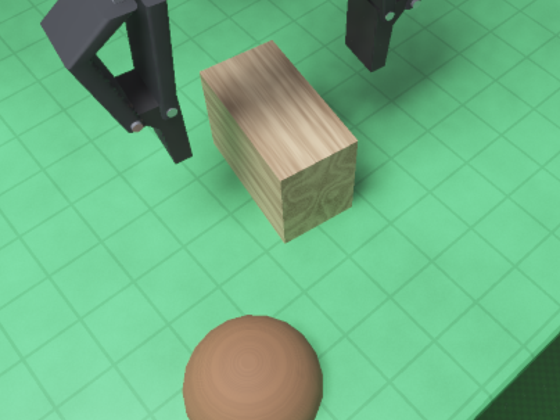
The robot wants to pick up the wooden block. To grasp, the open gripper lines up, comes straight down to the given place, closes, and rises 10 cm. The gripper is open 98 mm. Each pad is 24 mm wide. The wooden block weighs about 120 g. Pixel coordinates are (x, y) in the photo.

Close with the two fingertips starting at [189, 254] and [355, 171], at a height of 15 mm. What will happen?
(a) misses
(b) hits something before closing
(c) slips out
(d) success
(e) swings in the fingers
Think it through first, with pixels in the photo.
Way in: clear.
The fingers overlap it by 45 mm from their tips.
Width at the pads: 46 mm
Once gripped, the pads press on it about 5° from head-on.
Weight: about 120 g
Center of mass: [278, 142], 33 mm horizontally from the middle of where it's gripped
The pads can hold that.
Answer: d
